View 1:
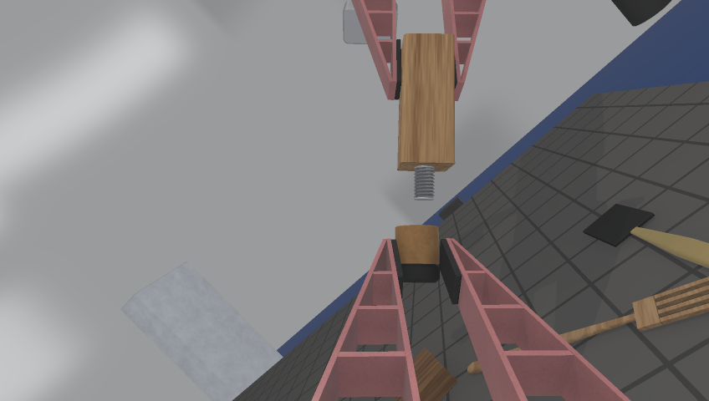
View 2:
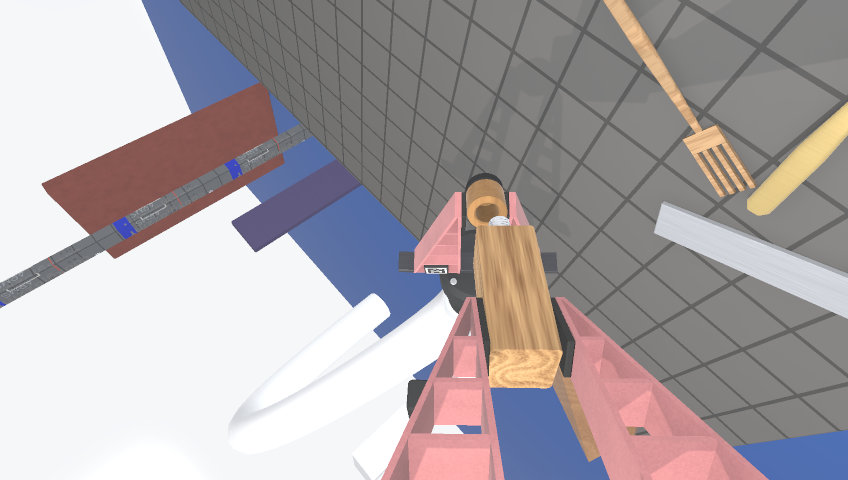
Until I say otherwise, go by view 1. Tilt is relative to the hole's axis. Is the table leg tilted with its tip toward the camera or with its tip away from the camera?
It's tilted 5° with its tip away from the camera.
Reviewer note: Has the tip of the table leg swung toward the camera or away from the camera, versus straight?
The tip has swung 5° away from the camera.
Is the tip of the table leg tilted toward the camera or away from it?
away
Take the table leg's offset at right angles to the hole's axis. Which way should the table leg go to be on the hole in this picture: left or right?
left
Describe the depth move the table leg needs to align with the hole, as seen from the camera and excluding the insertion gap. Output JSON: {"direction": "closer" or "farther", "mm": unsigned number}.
{"direction": "closer", "mm": 4}
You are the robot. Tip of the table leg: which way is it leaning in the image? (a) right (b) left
b
